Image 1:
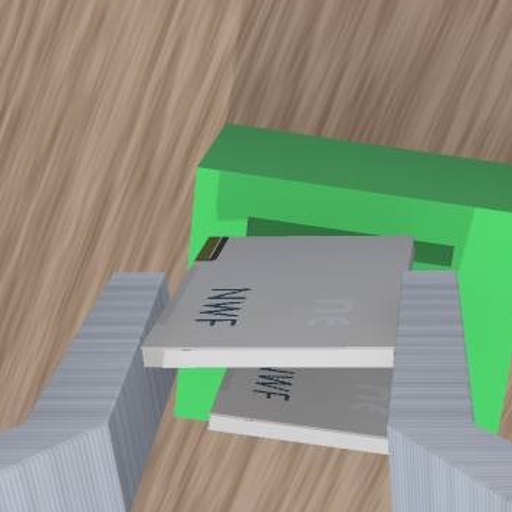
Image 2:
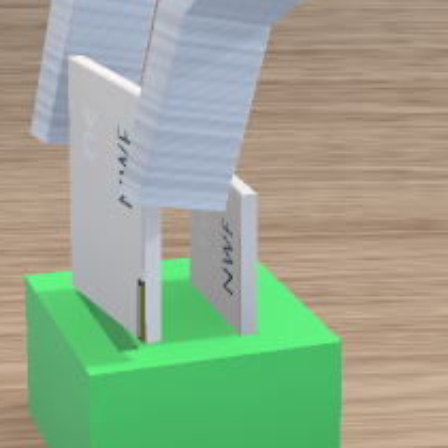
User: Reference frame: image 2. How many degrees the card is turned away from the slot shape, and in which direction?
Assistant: 10° counterclockwise

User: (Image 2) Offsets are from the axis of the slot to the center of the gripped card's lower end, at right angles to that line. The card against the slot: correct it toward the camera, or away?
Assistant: away

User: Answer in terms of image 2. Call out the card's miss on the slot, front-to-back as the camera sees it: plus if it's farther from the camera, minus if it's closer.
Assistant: -4.2 mm

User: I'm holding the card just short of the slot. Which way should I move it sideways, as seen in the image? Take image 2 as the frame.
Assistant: Left.
